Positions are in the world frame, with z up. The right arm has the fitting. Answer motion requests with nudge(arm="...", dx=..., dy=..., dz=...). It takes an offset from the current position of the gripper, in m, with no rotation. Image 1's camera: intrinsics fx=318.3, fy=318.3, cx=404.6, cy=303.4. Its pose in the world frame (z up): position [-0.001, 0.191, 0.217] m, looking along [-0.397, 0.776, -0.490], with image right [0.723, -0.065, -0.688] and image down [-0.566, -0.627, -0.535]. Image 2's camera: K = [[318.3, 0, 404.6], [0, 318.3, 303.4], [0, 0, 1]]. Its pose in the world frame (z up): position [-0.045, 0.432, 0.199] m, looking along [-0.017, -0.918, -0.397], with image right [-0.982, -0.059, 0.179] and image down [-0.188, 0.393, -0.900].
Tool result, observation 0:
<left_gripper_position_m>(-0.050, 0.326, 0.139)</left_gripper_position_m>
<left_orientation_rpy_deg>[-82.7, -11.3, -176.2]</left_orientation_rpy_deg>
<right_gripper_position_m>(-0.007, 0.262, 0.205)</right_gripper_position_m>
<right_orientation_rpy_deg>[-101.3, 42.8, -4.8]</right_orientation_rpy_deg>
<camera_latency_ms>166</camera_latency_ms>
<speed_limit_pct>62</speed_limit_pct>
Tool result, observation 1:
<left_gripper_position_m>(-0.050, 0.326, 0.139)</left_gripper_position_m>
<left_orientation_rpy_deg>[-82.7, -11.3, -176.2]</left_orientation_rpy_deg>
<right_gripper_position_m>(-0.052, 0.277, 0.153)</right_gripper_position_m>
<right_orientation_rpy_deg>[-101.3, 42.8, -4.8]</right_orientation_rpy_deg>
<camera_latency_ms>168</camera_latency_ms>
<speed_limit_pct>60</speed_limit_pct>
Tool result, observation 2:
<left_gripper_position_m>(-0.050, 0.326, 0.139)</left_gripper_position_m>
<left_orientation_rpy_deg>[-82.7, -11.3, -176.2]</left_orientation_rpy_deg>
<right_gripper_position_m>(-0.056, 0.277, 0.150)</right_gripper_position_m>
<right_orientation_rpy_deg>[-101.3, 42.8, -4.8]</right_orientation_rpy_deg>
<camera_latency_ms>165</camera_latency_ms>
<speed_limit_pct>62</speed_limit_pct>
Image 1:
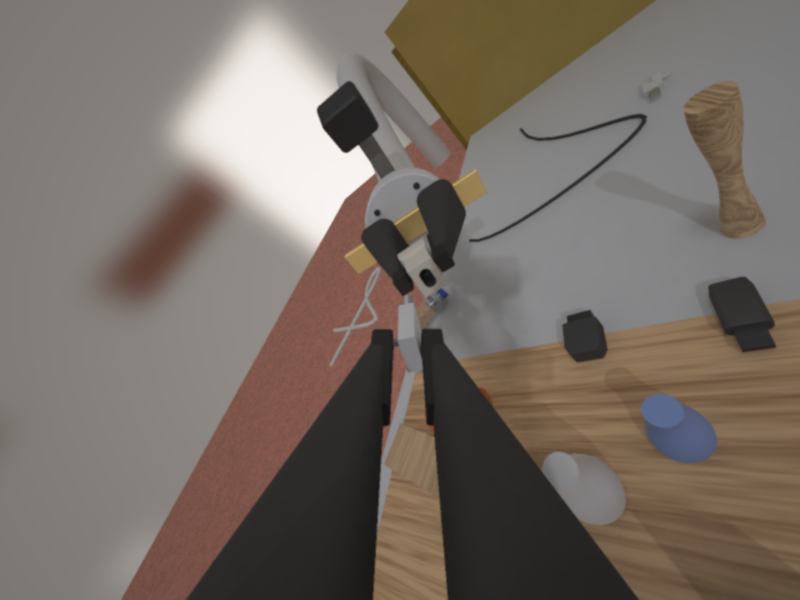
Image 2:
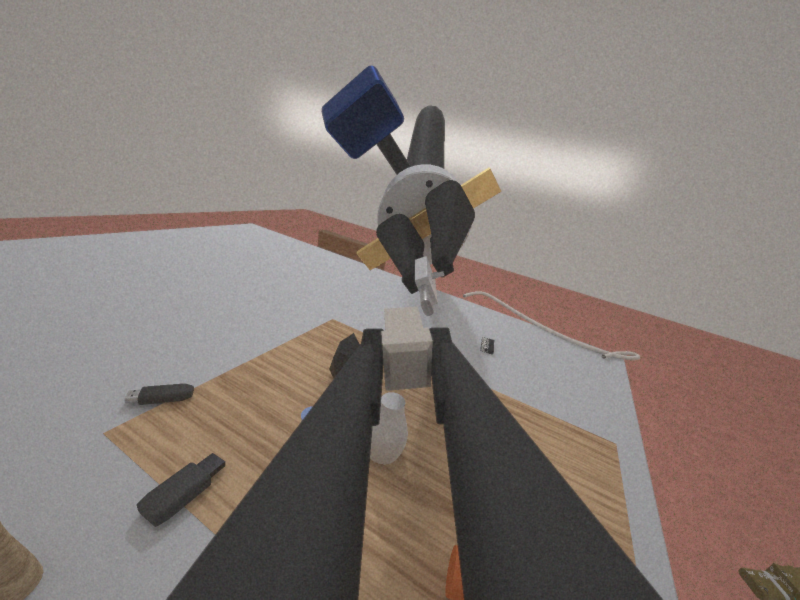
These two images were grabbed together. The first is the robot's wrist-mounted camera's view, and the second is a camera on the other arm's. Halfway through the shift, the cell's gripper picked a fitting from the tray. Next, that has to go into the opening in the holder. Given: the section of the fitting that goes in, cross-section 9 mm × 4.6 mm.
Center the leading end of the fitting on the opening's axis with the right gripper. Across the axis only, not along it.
nudge(arm="right", dx=0.012, dy=0.002, dz=-0.003)
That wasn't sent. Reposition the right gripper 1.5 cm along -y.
nudge(arm="right", dx=0.000, dy=-0.015, dz=0.000)
